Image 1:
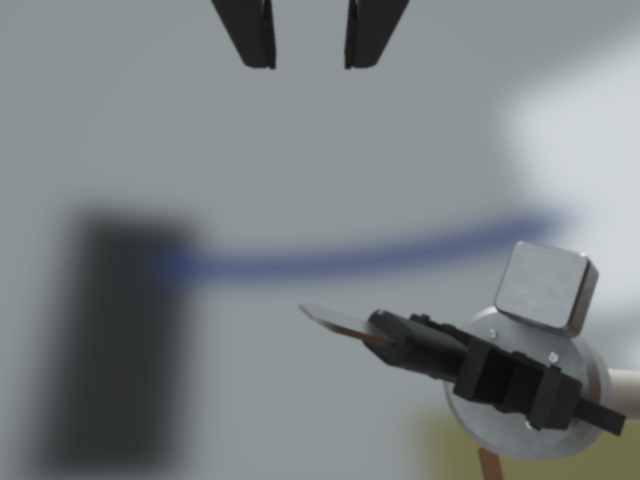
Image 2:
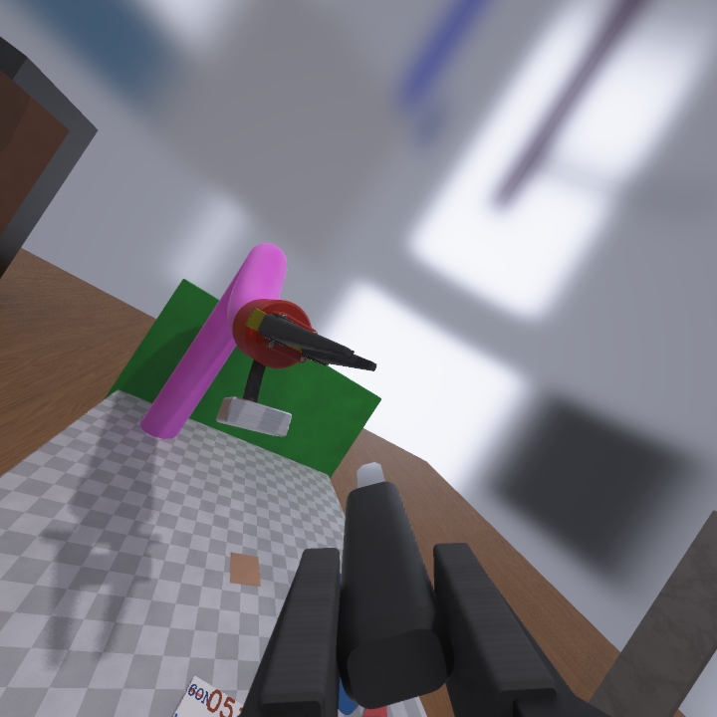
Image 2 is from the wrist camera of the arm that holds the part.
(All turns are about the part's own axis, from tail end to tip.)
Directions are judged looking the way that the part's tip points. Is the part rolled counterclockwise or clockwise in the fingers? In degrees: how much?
counterclockwise, 13°
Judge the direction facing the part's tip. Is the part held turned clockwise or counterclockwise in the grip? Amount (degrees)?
clockwise, 13°
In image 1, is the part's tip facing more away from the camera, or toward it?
toward
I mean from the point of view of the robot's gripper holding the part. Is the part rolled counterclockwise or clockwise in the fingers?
counterclockwise
